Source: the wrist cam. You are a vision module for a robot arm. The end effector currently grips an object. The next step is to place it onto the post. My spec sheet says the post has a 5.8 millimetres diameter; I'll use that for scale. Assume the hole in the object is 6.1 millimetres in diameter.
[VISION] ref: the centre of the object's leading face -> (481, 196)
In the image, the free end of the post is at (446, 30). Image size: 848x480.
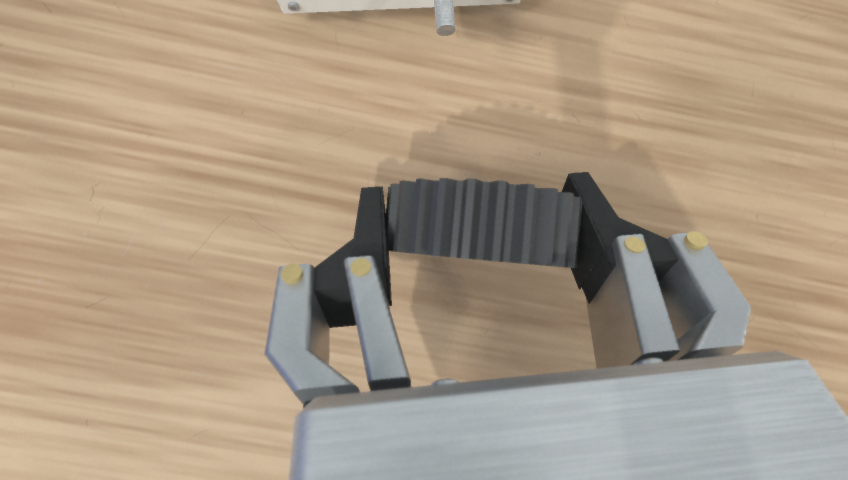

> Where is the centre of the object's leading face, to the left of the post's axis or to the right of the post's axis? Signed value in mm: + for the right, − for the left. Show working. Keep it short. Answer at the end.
Leading end at (481, 196), post at (446, 30)
Gap along the axis ≈ 52.2 mm
Pushed straight on, it lands at (465, 18)
Its miss has a component of 20.2 px to the right
Scale that way ≈ 3.42 px/mm
Offset = 20.2 / 3.42 = 5.9 mm
Answer: 5.9
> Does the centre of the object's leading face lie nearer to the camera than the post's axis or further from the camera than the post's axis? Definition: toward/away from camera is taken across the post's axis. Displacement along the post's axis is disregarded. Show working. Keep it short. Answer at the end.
Leading end at (481, 196), post at (446, 30)
Gap along the axis ≈ 52.2 mm
Pushed straight on, it lands at (465, 18)
Its miss has a component of 8.8 px nearer to the camera
Scale that way ≈ 2.0 px/mm
Offset = 8.8 / 2.0 = 4.4 mm
Answer: nearer
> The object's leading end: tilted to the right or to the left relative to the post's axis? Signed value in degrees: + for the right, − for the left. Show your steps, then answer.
Leading end at (481, 196)
10 mm back along its center line: (478, 232)
If it were straight, that would be at (485, 232)
The difference has a component of 6.4 px to the left
At about 3.62 px/mm, that's 6.4 / 3.62 = 1.8 mm
Its back end leans asin(1.8 / 10) = 10° that way, so its leading end points to the right
Answer: 10
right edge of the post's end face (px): (455, 29)
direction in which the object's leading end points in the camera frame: [0.09, -1.00, 0.03]
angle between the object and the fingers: 38 deg
